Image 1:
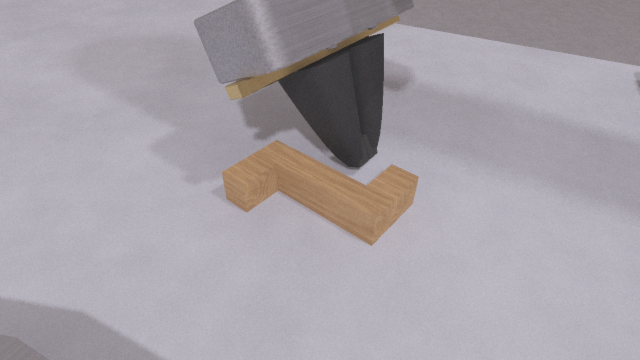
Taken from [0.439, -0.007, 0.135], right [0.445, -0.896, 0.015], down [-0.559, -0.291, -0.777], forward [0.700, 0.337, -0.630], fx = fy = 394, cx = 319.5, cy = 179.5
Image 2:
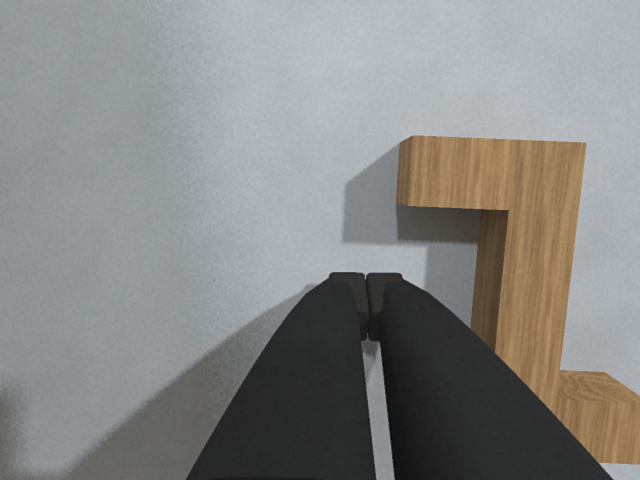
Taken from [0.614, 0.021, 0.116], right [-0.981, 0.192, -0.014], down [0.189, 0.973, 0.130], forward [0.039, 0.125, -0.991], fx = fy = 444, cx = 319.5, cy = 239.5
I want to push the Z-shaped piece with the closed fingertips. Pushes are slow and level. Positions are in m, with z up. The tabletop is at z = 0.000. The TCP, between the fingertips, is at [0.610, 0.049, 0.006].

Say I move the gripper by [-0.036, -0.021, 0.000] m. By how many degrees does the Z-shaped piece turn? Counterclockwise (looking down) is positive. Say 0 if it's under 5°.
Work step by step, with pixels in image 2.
The push goes from [364, 287] to [495, 179].
In image 2, it goes mostly right.
The center of mass is at [516, 297]. Projected to the push's height, it's at [511, 294].
The push's line passes above the center of mass.
Pushing right, above the center of mass, turns it clockwise.
Answer: -20
